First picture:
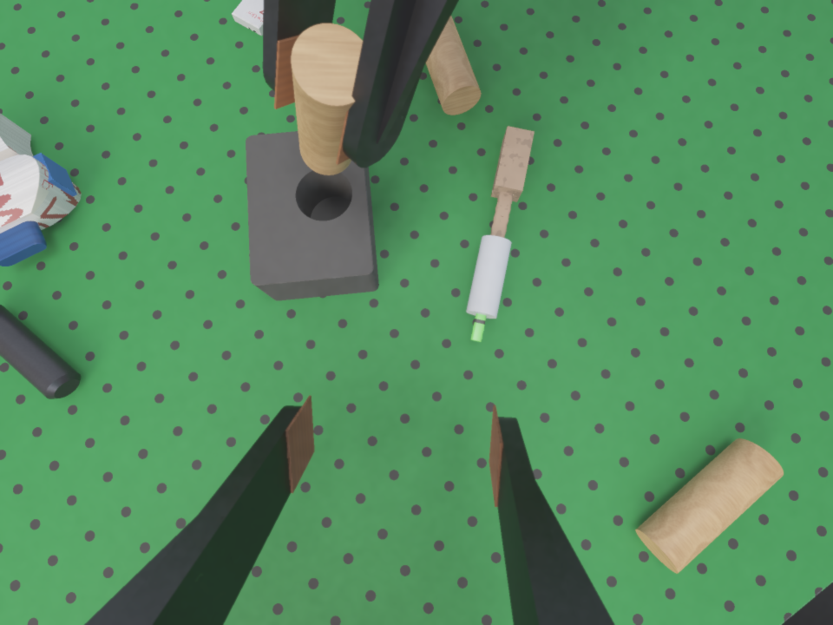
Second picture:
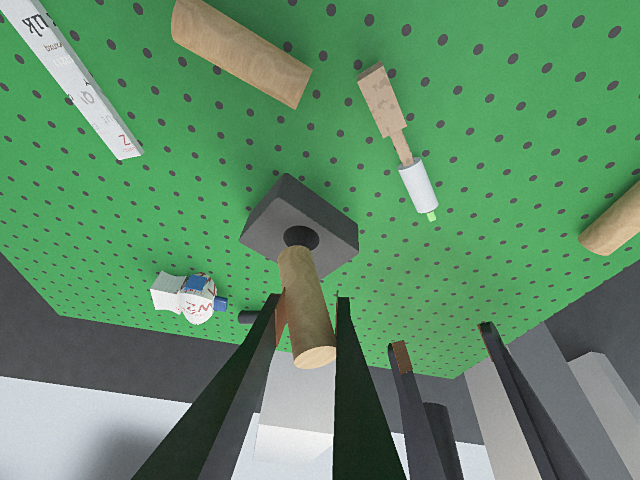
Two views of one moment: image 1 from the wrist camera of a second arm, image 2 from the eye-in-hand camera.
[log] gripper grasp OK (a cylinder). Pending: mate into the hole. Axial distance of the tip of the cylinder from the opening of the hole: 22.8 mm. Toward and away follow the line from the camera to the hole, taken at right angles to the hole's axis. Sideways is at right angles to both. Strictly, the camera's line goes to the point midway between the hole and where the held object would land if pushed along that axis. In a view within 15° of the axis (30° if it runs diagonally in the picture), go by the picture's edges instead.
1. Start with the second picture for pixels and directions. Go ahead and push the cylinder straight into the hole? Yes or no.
No. Tilt the cylinder's back end 17 degrees to the left and 4 degrees away from the viewer, pivoting on its leading end. Move the cylinder 1.7 mm to the right and 7.8 mm away from the viewer. Then slide it straight in.

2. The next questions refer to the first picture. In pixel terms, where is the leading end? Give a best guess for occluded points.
[326, 148]

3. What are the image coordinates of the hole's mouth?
[323, 194]

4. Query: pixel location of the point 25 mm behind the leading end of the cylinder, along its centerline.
[329, 118]

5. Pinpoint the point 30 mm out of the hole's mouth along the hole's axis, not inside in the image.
[305, 152]

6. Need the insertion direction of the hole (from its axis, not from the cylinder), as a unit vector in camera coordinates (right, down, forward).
[0.00, 0.18, 0.98]

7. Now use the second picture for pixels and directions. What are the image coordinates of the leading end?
[294, 257]

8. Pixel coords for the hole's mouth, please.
[301, 239]

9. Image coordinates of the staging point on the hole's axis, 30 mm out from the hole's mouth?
[294, 277]

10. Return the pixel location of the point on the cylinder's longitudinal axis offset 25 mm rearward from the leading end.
[303, 296]

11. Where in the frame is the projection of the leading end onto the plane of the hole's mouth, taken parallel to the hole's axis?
[300, 229]

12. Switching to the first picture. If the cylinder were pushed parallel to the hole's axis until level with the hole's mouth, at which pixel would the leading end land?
[338, 180]

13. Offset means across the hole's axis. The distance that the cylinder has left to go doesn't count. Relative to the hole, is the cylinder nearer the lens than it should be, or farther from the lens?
Farther

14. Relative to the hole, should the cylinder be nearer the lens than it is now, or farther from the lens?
Nearer

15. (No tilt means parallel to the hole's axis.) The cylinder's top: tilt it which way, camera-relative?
Away from the camera.

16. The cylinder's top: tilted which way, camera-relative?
Toward the camera.
